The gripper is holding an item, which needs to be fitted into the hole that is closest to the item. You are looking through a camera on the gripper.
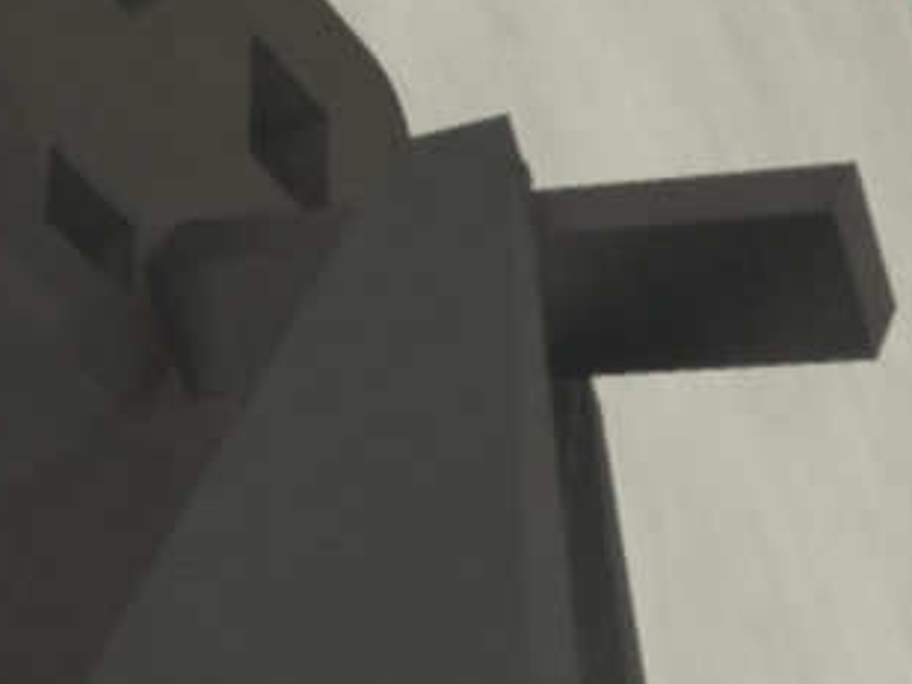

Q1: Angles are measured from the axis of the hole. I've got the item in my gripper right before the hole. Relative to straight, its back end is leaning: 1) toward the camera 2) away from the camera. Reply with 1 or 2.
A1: 1
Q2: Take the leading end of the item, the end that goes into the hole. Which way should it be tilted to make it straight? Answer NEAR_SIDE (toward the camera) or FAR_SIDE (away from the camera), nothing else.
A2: NEAR_SIDE
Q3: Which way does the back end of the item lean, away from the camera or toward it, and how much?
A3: Toward the camera, 8.6 degrees.
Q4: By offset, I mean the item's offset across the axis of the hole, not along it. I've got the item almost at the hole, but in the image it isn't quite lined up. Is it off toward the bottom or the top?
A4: bottom
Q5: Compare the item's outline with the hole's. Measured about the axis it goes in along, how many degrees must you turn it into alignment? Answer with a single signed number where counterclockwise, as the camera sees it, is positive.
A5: +26.5 degrees
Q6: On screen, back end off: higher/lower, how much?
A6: Lower, 13.8°
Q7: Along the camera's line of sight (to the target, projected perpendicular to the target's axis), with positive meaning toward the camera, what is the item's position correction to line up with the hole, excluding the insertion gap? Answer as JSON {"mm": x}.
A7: {"mm": 1}
